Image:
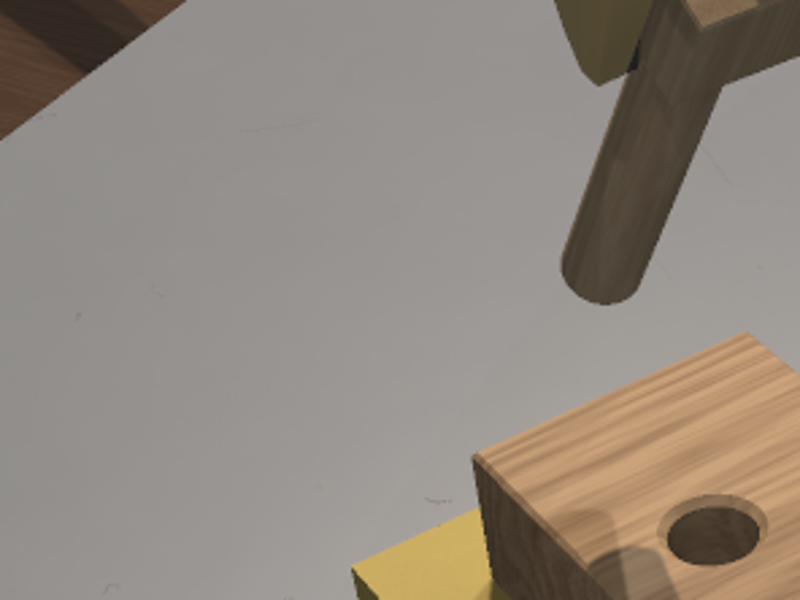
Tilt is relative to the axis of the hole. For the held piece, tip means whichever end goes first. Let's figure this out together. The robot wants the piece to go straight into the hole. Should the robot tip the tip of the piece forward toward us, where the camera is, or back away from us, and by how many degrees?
Forward toward us, 27 degrees.

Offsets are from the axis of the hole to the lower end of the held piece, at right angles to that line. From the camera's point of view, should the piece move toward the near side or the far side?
Toward the near side.

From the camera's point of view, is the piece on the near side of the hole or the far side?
The far side.

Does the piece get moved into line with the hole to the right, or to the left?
right

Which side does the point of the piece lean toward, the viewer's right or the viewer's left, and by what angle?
The viewer's left, 15°

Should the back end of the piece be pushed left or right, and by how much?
Left, 15°
